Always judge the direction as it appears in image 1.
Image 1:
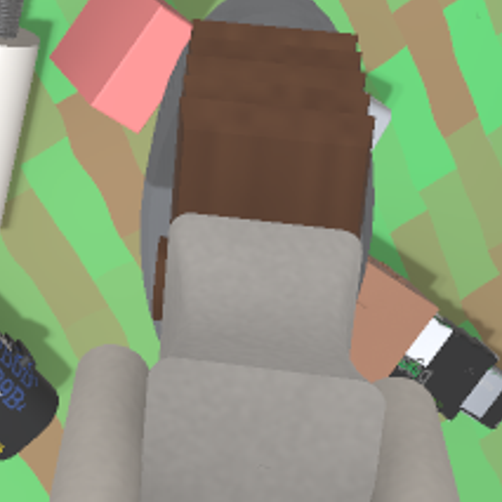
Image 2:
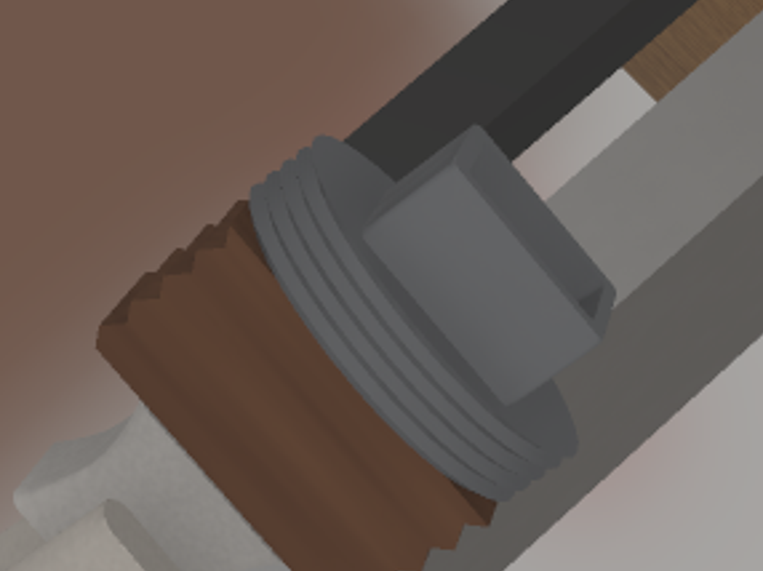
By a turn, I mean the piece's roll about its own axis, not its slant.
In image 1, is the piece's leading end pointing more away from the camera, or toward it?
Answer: away
